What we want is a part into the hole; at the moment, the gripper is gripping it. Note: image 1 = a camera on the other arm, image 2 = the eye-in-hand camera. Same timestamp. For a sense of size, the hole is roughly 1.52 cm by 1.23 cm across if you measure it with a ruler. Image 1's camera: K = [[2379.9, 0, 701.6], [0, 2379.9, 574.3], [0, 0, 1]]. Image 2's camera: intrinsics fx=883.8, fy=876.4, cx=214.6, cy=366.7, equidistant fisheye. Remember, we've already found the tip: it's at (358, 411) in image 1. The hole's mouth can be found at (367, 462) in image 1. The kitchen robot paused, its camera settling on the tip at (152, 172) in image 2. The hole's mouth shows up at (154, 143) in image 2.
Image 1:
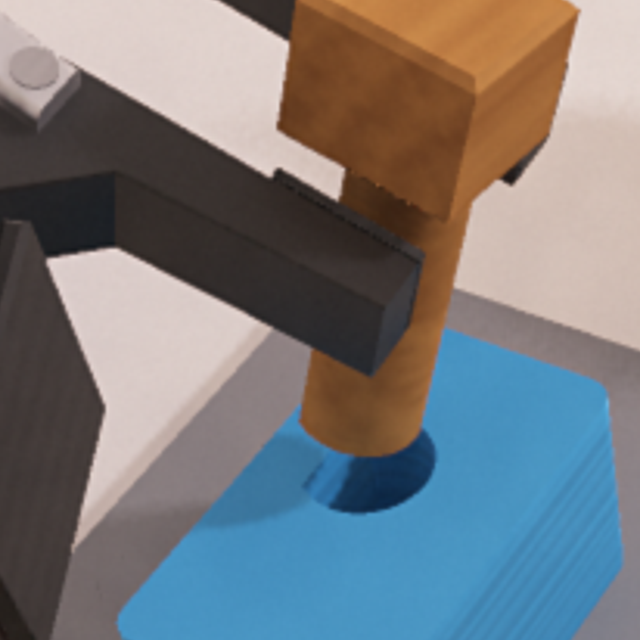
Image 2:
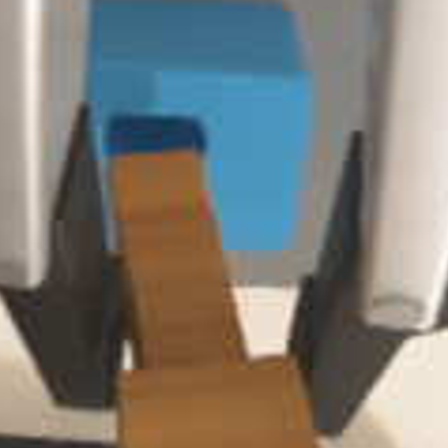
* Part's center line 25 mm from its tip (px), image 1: (395, 231)
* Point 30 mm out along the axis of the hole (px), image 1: (323, 256)
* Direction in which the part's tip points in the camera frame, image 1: [-0.25, 0.67, 0.70]
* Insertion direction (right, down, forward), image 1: [0.04, 0.65, 0.76]
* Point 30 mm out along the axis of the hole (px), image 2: (144, 272)
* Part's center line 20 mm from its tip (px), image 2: (175, 287)
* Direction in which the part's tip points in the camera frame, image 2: [-0.18, -0.85, 0.50]
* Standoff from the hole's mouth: 8 mm
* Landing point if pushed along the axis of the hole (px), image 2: (155, 143)
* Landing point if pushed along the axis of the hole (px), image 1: (368, 462)

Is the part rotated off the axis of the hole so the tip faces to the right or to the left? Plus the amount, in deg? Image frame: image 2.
11° left

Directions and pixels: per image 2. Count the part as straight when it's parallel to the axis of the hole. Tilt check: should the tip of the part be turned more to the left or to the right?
right

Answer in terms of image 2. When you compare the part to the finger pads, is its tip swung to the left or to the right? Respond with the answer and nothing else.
Left

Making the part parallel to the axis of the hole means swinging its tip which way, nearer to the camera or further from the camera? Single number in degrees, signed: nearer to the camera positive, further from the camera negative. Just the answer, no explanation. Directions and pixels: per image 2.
-13

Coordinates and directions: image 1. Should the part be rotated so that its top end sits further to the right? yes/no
no

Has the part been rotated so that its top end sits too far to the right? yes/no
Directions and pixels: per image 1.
yes
